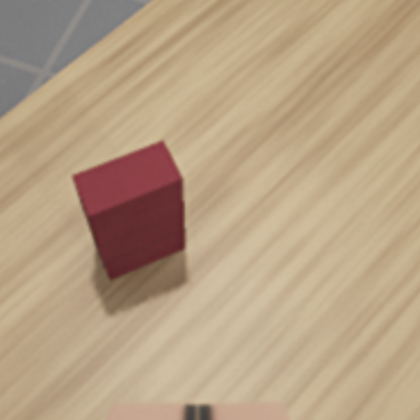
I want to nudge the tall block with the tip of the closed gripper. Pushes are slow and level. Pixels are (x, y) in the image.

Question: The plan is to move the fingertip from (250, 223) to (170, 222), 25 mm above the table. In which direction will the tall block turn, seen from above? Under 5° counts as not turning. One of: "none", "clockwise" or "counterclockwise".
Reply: none
